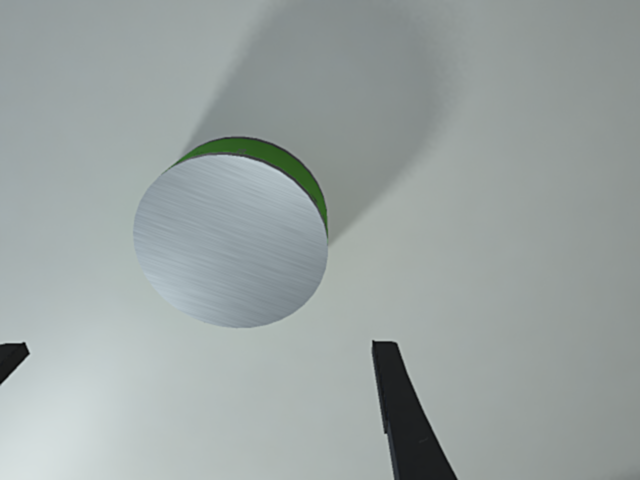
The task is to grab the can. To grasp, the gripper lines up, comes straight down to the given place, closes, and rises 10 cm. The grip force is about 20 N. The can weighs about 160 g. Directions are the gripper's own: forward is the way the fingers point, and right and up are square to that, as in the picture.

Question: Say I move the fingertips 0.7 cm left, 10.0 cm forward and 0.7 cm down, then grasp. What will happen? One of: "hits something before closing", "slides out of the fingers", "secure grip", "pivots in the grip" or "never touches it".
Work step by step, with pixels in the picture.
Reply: Open fingertips: (149, 223) and (334, 221)
Their height above the table: 0.7 cm
Way in: clear.
The fingers overlap it by 2.8 cm from their tips.
Width at the pads: 8.4 cm
Once gripped, the pads press on it head-on.
Weight: about 160 g
Center of mass: (238, 233), 0.1 cm horizontally from the middle of where it's gripped
The pads can hold that.
Answer: secure grip
